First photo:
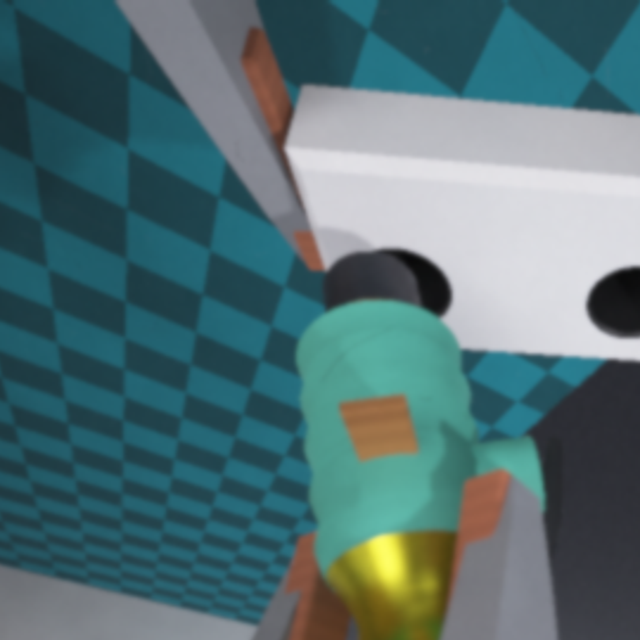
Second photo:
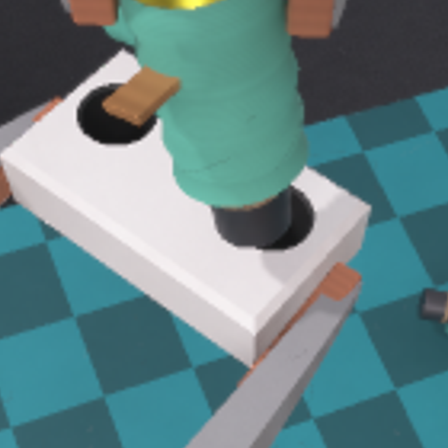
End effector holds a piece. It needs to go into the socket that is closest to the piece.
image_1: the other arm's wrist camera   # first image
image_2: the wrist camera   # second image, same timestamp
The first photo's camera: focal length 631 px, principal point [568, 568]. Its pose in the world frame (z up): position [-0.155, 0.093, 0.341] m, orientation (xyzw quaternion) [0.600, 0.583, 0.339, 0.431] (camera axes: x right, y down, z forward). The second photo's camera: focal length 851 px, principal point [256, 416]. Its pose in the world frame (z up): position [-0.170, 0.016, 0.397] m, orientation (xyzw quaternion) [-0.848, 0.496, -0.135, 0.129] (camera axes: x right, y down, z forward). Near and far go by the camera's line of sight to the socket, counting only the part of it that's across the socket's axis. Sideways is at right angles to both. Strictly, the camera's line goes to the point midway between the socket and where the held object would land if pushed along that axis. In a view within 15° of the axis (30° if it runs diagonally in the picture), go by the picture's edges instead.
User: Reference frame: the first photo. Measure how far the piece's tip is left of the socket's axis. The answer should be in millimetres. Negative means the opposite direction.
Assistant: 5.2

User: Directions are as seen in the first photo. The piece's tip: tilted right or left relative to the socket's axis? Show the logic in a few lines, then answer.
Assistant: Tip at [370, 288]
50 mm back along its center line: [415, 573]
If it were straight, that would be at [318, 581]
The difference has a component of 93.8 px right
At about 8.2 px/mm, that's 93.8 / 8.2 = 11.4 mm
Its rear end leans asin(11.4 / 50) = 13° that way, so its tip points left
=> Left

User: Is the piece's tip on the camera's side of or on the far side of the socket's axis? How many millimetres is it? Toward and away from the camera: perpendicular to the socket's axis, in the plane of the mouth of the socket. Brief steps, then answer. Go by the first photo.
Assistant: The first photo: tip at [370, 288], socket at [404, 289]
The second photo: tip at [254, 221], socket at [272, 215]
Let g be the gap along the axis, d the offset away from the first photo's camera, and s the offset to the right in the first photo
s ≈ -5.2 mm
In the first photo it looks 1.2 mm out along the axis: 0.7 g + 0.71 d + 0.02 s = 1.2
In the second photo it looks -3.2 mm across the axis (right is positive): 0.77 d - 0.63 s = -3.2
Solving: g = 10.4 mm, d = -8.4 mm
=> 8.4 mm to the camera's side
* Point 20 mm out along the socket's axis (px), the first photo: [390, 378]
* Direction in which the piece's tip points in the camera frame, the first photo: [-0.23, -0.90, 0.37]
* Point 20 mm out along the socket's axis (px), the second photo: [277, 146]
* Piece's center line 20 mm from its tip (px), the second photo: [235, 134]
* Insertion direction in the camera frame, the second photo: [-0.03, 0.40, 0.91]
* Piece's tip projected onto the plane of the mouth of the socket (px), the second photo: [252, 253]
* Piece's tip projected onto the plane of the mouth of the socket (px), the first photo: [379, 241]

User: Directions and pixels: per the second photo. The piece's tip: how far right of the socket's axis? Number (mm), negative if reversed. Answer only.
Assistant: -3.3
